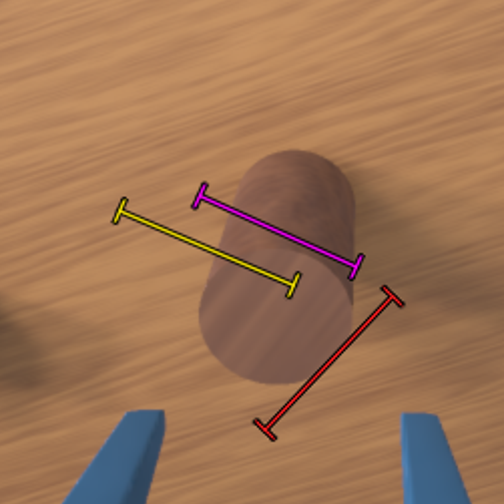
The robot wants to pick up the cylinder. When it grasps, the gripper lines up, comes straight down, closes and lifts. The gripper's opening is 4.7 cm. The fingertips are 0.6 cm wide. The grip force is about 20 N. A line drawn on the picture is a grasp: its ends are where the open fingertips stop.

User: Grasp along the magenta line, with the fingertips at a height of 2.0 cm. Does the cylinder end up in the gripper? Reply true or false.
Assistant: true
